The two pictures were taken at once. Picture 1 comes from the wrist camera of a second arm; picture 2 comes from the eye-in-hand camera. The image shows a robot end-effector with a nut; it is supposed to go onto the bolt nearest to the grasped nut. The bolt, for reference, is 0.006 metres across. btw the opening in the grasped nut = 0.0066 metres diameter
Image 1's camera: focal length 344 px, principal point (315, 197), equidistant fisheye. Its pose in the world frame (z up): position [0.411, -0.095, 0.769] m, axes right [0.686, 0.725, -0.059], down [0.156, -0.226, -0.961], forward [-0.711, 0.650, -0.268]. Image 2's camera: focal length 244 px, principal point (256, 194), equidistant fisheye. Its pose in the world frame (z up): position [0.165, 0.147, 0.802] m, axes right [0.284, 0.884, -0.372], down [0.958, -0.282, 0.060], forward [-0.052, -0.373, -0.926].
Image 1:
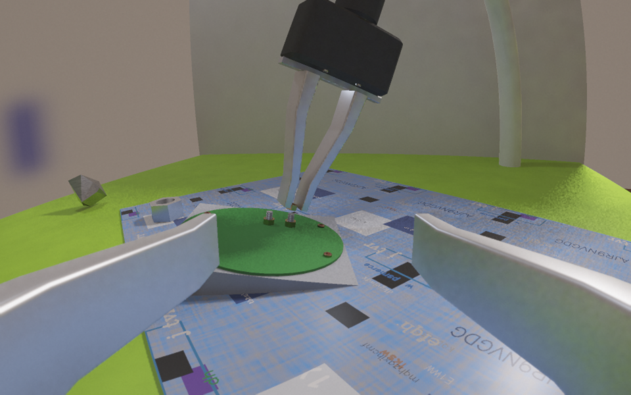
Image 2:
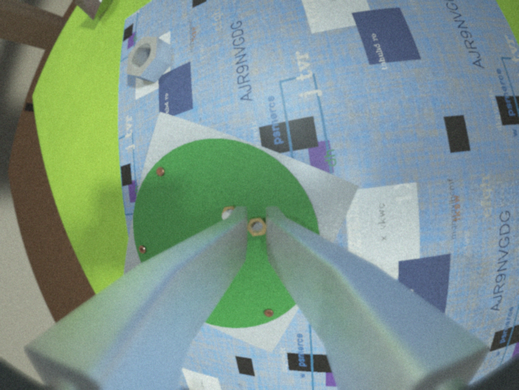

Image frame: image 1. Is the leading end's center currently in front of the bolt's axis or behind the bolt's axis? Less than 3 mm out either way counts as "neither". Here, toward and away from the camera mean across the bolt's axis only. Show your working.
Image 1: leading end at (290, 209), bolt at (291, 213)
Image 2: leading end at (256, 224), bolt at (256, 230)
Let g be the gap along the axis, d the offset away from image 1's camera, and s the offset to the right in image 1
s ≈ -1.0 mm
In image 1 it looks 4.2 mm out along the axis: 0.95 g + 0.31 d = 4.2
In image 2 it looks -2.4 mm out along the axis: 0.34 g - 0.92 d - 0.21 s = -2.4
Solving: g = 3.1 mm, d = 4.0 mm
Answer: behind
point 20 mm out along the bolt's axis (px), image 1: (293, 192)
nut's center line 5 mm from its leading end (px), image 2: (256, 227)
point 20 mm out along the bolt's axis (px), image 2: (248, 240)
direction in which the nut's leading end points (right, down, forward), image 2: [0.00, -0.14, 0.99]
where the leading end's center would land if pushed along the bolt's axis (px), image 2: (257, 223)
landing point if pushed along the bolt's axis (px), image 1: (290, 212)
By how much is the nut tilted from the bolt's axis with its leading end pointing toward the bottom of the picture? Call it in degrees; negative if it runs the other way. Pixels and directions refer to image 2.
0
